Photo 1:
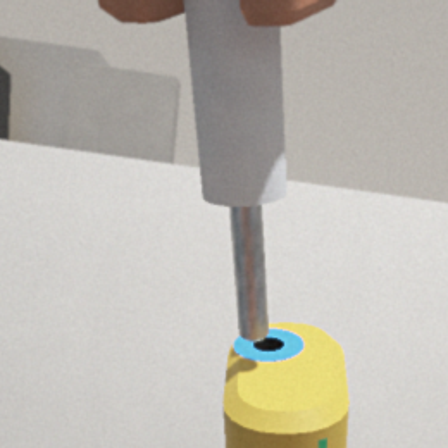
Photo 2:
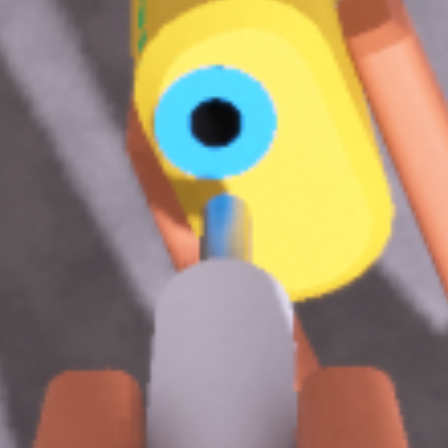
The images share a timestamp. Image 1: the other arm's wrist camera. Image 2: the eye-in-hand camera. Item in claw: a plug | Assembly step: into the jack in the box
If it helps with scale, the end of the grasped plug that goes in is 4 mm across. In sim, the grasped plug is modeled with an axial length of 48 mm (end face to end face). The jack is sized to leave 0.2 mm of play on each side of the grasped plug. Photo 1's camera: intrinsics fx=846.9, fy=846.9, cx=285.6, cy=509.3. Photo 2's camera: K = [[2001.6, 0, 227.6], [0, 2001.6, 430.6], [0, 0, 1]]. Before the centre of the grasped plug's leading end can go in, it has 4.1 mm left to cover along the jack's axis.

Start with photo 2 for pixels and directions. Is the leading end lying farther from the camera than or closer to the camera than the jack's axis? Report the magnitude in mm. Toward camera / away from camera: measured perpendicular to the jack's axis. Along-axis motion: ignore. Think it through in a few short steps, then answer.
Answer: Photo 2: leading end at (226, 213), jack at (215, 123)
Photo 1: leading end at (254, 337), jack at (268, 344)
Let g be the gap along the axis, d the offset away from photo 2's camera, and s the offset to the right in photo 2
s ≈ 0.1 mm
In photo 2 it looks 7.2 mm out along the axis: 0.42 g + 0.91 d = 7.2
In photo 1 it looks 1.0 mm out along the axis: 0.89 g - 0.44 d - 0.15 s = 1.0
Solving: g = 4.1 mm, d = 6.0 mm
Final answer: farther, 6.0 mm

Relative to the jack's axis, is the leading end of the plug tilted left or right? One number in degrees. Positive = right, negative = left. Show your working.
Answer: Leading end at (226, 213)
30 mm back along its center line: (222, 404)
If it were straight, that would be at (248, 417)
The difference has a component of 24.7 px left
At about 14.87 px/mm, that's 24.7 / 14.87 = 1.7 mm
Its rear end leans asin(1.7 / 30) = 3° that way, so its leading end points right
Final answer: 3

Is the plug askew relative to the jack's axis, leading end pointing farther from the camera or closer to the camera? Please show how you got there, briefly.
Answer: If it were straight, the plug would be seen about 27° from end-on
It's seen about 25° from end-on
Its rear end leans 27 - 25 = 2° closer to the camera, so its leading end points farther from the camera
Final answer: farther
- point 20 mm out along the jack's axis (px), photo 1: (266, 198)
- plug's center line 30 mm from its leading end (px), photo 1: (237, 81)
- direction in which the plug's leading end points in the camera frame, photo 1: [0.04, 0.81, 0.58]
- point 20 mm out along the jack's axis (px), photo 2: (228, 240)
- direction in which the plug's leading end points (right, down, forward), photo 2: [0.01, -0.52, 0.86]
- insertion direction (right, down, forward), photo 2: [-0.05, -0.55, 0.84]
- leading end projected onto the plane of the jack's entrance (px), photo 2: (224, 191)
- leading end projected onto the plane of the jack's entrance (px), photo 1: (254, 365)

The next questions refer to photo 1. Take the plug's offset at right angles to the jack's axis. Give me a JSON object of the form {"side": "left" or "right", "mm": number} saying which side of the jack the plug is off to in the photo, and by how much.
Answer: {"side": "left", "mm": 1.9}

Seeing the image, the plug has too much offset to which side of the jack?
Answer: The left
